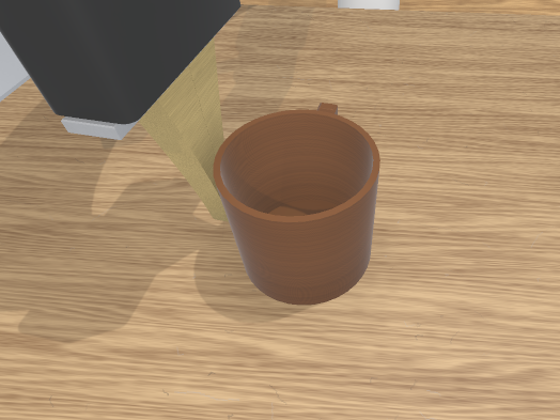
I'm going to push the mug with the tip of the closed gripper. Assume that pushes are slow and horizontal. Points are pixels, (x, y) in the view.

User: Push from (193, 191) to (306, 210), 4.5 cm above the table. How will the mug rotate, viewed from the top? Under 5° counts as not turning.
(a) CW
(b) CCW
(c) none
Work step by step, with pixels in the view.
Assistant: In the view, it goes mostly right.
The center of mass is at (306, 208). Projected to the push's height, it's at (304, 194).
The push's line passes below the center of mass.
Pushing right, below the center of mass, turns it counterclockwise.
Answer: b
